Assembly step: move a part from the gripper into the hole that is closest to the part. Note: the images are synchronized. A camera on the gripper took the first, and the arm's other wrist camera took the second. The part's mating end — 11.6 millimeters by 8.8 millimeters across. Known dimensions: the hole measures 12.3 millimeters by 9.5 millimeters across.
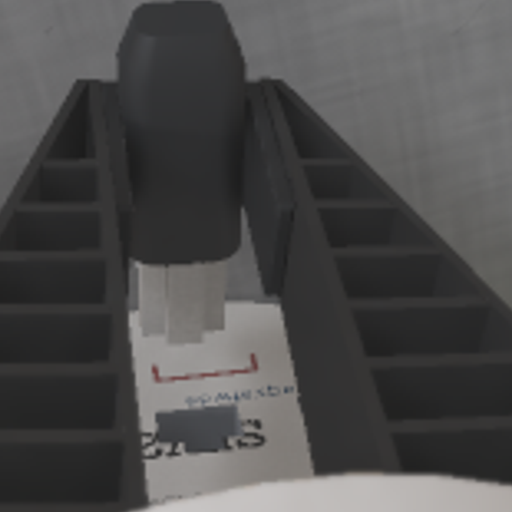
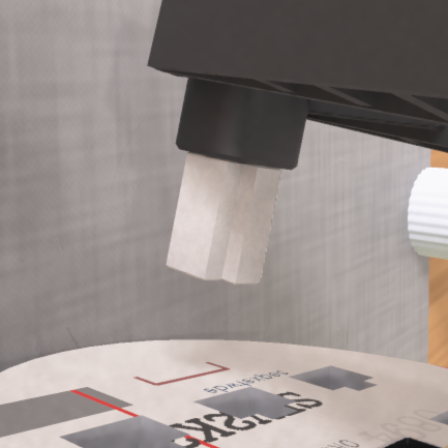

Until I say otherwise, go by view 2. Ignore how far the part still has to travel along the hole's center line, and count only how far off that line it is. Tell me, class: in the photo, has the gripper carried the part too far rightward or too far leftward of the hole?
It has carried it too far leftward.
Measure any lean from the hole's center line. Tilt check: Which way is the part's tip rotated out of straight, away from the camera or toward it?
The tip is rotated 3° away from the camera.
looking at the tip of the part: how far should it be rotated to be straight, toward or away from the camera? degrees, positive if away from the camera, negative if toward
-3°
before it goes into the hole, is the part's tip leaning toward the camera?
no
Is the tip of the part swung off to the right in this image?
No.
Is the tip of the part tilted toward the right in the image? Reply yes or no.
no
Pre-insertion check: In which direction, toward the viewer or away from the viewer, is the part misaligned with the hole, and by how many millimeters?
Away from the viewer, 2 mm
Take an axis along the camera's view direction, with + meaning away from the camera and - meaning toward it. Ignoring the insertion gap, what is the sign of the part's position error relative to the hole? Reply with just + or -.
+
